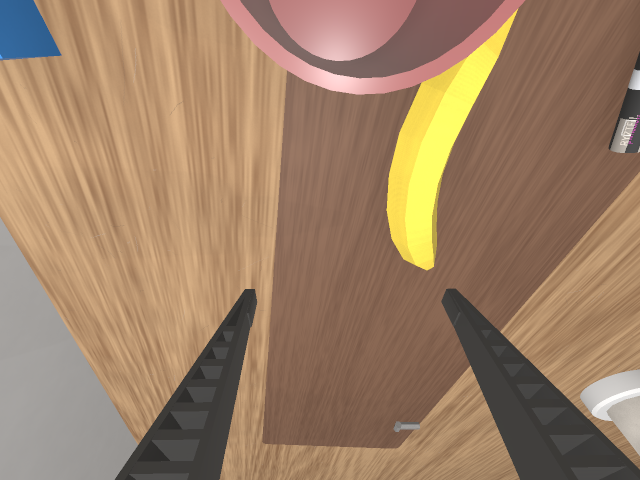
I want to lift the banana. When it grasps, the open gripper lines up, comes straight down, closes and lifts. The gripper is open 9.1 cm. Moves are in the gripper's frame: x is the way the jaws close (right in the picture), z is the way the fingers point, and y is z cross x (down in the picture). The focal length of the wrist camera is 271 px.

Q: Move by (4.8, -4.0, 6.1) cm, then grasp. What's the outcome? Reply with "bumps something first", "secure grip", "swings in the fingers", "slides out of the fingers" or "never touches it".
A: secure grip

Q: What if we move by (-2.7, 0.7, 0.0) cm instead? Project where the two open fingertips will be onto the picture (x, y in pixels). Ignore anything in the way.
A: (202, 306) and (385, 305)
